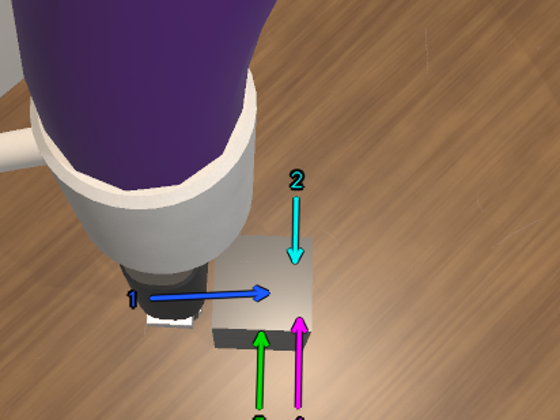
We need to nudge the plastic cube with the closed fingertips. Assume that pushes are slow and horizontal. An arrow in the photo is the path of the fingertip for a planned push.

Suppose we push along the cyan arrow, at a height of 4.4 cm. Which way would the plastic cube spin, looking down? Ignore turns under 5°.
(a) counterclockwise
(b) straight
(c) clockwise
c
